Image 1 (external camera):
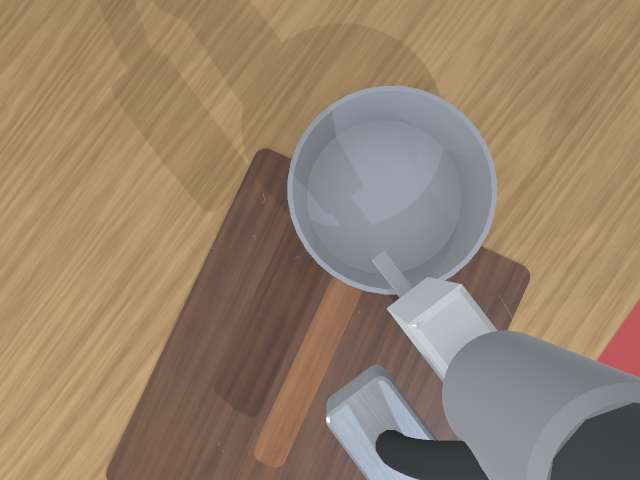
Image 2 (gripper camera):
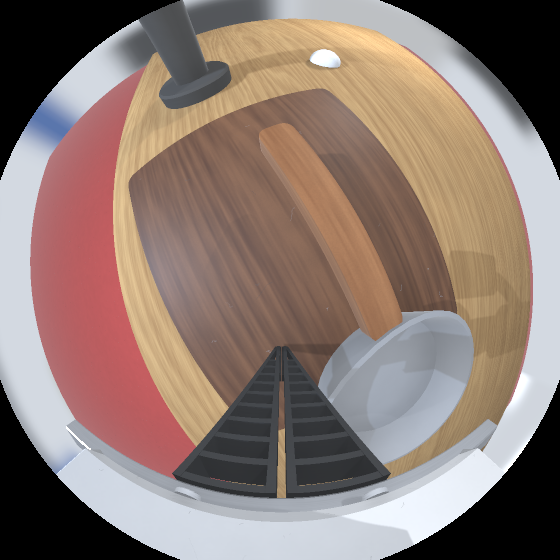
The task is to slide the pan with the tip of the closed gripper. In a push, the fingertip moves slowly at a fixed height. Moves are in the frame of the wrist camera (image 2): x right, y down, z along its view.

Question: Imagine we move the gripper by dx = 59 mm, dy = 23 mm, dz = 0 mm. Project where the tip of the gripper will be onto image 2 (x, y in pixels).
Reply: (359, 371)

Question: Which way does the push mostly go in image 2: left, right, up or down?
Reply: right

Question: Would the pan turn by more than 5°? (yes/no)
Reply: no
